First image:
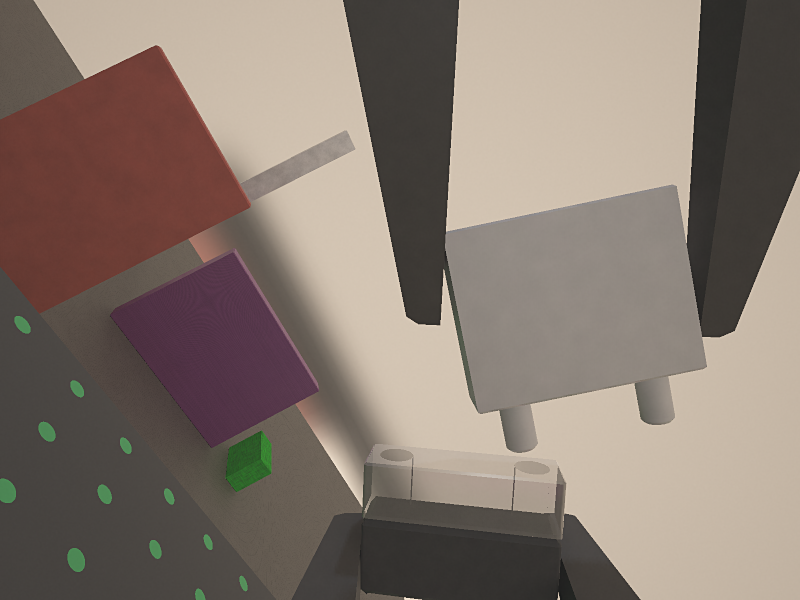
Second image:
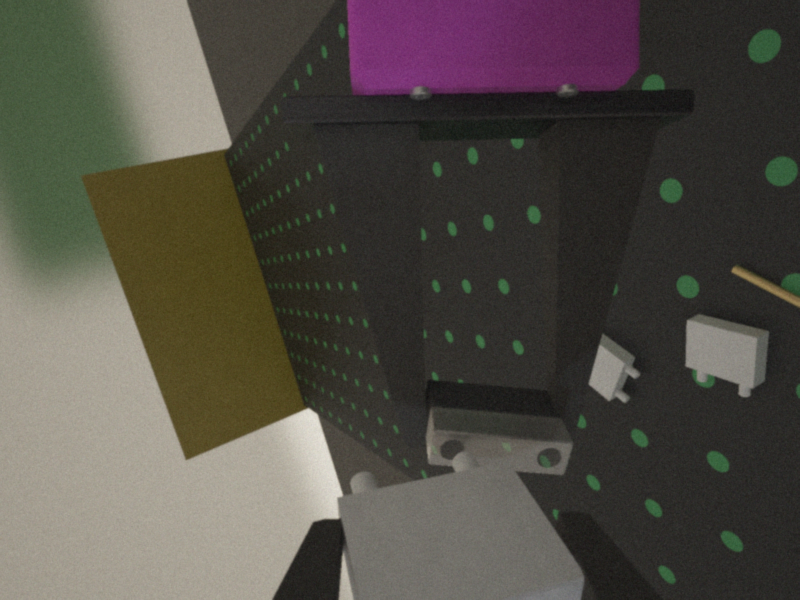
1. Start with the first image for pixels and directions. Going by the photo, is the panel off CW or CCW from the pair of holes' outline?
It's off 8° CCW.
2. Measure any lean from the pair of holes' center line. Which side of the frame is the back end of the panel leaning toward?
Left
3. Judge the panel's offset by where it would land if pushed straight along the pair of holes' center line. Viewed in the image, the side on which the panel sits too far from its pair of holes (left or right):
Right
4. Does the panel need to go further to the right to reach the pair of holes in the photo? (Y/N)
N
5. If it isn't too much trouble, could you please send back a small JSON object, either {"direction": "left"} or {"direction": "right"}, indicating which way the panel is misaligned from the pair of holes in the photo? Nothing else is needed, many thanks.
{"direction": "right"}
